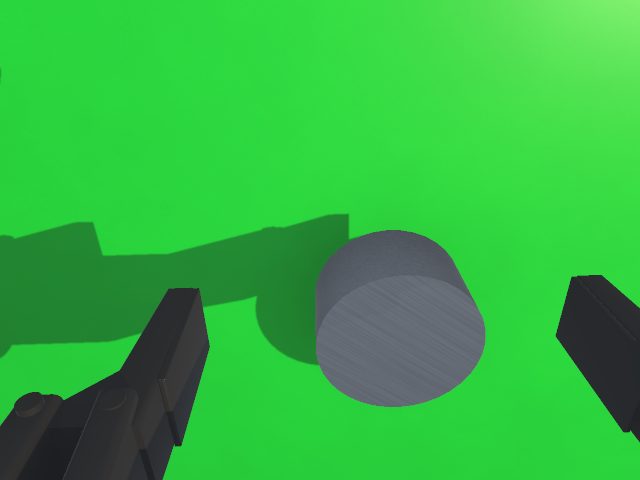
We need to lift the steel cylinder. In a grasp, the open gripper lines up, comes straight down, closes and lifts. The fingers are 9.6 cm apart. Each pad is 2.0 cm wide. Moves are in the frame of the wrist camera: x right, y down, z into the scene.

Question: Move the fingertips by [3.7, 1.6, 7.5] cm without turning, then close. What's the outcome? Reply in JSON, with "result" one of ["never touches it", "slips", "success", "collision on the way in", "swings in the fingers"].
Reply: {"result": "collision on the way in"}

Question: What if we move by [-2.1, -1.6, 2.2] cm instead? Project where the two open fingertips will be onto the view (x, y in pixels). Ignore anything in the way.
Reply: [155, 255] and [458, 245]

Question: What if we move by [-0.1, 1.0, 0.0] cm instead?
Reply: [202, 356] and [559, 345]

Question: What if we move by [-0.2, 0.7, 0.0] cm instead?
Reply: [199, 344] and [556, 332]
